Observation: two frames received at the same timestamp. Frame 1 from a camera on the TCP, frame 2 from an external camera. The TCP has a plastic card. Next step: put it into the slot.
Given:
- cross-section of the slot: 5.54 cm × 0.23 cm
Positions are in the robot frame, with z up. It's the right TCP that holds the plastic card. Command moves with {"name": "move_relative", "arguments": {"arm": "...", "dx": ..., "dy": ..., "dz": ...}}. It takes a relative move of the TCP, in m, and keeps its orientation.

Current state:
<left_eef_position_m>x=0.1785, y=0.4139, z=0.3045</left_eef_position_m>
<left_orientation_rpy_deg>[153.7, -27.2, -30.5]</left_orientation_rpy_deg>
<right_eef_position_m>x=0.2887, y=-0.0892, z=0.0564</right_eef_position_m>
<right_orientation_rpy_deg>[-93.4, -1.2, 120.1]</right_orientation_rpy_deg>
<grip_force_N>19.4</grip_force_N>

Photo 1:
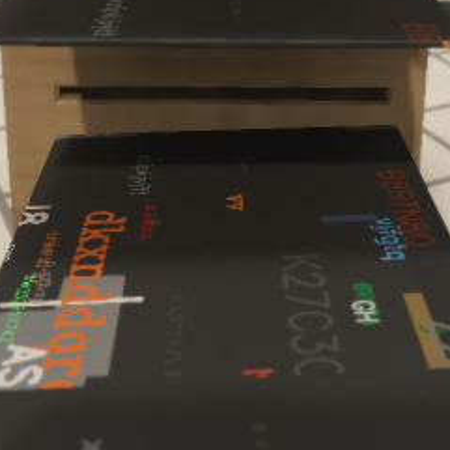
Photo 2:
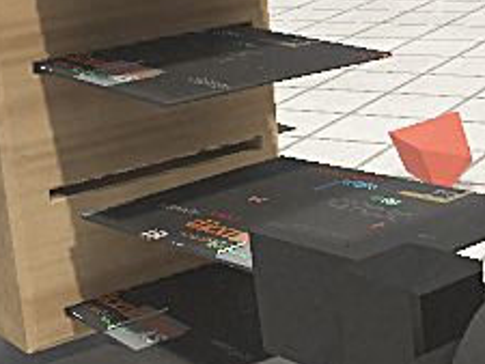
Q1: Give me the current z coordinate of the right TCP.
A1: 0.0564 m
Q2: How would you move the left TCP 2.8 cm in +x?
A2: {"name": "move_relative", "arguments": {"arm": "left", "dx": 0.0280, "dy": 0.0000, "dz": 0.0000}}
